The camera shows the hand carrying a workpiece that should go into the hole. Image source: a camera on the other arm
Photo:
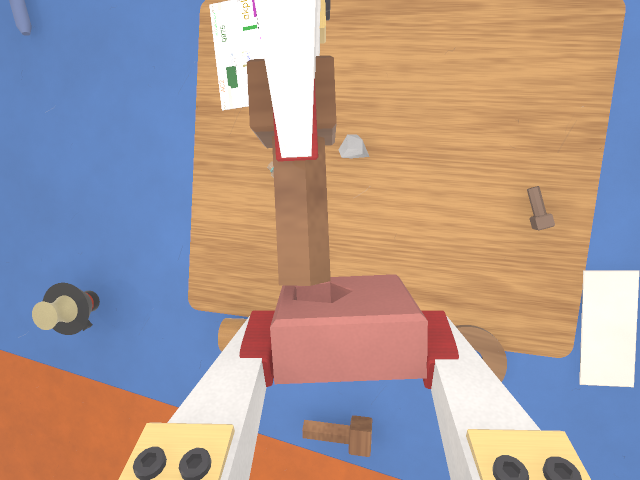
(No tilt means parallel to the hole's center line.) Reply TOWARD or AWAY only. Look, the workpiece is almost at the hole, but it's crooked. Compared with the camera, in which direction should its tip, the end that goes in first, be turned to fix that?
AWAY

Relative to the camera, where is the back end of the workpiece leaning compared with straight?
Away from the camera

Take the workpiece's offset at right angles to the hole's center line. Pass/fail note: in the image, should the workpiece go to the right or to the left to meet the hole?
To the right
